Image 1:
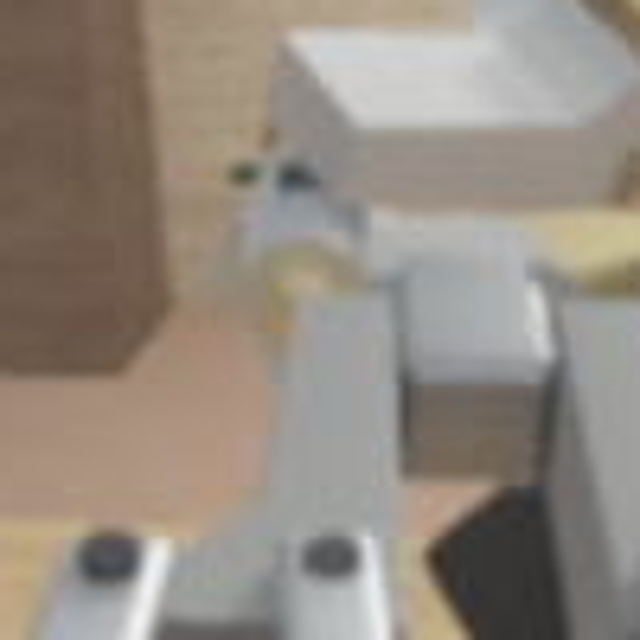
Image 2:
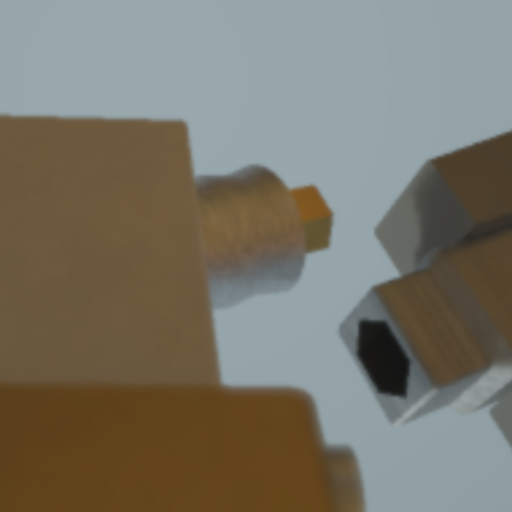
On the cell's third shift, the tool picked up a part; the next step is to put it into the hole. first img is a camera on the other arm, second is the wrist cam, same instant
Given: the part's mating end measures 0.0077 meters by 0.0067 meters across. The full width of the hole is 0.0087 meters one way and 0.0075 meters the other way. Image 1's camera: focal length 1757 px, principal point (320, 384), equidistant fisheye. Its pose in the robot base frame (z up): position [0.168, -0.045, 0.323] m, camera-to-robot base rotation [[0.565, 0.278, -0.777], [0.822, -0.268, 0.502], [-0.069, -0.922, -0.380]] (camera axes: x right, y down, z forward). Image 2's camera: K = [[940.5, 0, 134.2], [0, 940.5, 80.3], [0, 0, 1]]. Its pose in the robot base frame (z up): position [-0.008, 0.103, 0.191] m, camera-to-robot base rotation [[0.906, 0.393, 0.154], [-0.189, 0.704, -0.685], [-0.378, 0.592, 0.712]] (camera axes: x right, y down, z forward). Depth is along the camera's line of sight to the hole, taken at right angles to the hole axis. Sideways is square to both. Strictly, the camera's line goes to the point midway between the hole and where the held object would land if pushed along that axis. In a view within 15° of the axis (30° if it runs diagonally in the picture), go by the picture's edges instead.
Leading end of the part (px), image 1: (303, 321)
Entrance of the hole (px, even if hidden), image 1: (458, 299)
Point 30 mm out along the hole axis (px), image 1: (442, 173)
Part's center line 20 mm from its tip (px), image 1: (305, 245)
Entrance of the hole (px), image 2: (382, 357)
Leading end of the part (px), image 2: (311, 217)
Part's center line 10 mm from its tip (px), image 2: (233, 236)
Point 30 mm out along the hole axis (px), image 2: (110, 461)
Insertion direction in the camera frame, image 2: [0.89, -0.18, 0.41]
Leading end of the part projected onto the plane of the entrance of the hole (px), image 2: (318, 214)
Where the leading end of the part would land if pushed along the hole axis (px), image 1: (303, 326)
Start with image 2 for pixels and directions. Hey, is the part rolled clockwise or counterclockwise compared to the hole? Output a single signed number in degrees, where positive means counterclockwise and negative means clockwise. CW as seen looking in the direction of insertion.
0
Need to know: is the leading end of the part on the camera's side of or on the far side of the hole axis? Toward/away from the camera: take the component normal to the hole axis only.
Far side
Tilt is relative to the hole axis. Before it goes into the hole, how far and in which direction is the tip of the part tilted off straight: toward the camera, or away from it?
4° away from the camera
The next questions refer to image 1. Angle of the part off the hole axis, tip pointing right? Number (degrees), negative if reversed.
1
